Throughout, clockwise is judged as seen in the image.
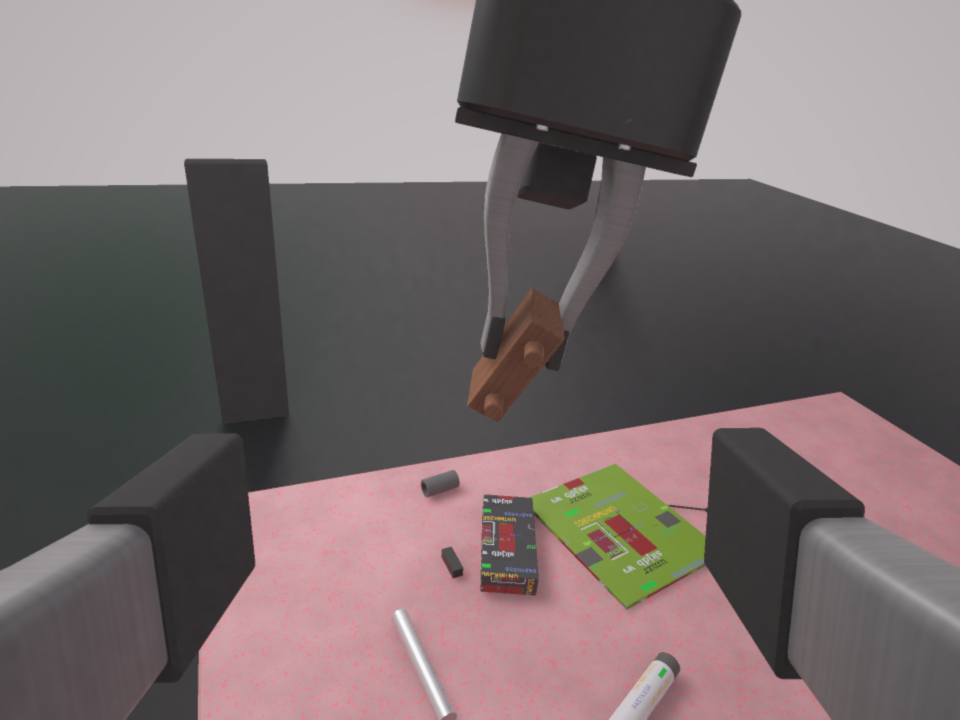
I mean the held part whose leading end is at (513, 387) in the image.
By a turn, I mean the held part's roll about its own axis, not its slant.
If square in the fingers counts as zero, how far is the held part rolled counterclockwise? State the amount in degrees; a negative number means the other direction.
-18

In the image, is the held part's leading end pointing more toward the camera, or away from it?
Toward
